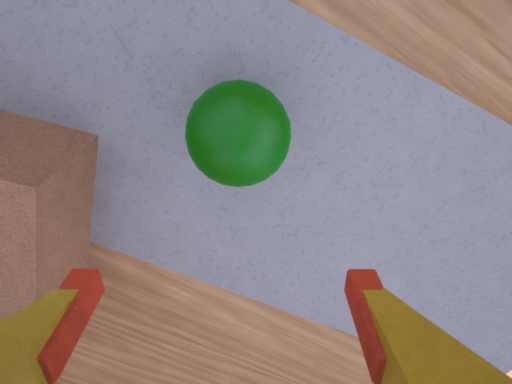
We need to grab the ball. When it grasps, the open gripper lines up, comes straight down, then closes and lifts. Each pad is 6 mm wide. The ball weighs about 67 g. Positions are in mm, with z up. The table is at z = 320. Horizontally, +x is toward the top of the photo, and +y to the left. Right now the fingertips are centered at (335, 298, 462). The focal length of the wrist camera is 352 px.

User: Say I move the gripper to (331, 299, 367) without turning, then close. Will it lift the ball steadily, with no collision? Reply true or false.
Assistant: false
